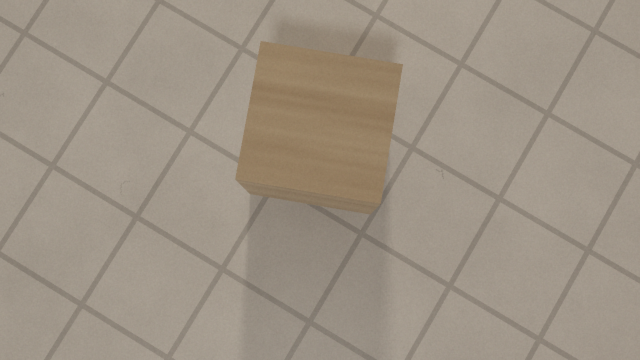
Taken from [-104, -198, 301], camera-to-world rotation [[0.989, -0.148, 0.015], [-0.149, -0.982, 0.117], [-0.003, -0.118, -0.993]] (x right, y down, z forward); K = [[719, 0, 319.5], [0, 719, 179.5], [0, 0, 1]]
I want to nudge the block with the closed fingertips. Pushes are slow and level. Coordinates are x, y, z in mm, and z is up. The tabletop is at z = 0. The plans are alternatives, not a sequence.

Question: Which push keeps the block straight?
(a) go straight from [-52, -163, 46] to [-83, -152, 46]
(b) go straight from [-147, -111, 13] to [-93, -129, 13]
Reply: (a)

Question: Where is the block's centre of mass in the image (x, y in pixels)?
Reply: [320, 134]

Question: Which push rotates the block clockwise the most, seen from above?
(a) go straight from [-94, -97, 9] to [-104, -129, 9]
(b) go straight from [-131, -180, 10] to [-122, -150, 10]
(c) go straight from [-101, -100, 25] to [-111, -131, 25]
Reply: (b)
